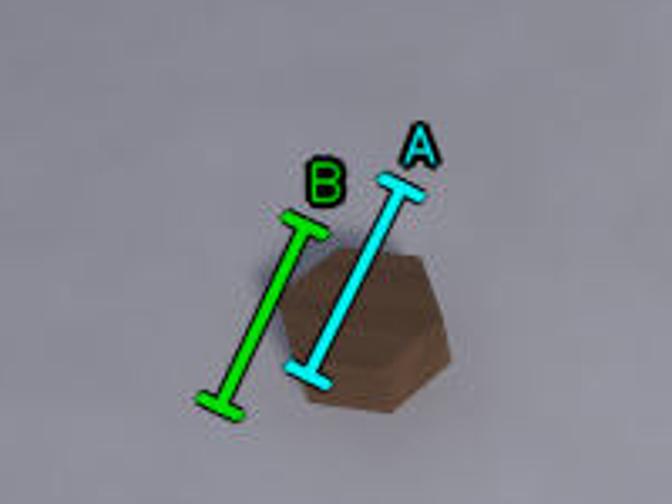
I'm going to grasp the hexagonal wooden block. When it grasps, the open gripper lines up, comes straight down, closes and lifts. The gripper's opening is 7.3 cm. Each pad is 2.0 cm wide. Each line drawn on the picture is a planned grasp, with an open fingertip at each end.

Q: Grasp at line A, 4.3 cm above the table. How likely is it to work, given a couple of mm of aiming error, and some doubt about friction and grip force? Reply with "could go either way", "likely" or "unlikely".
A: unlikely
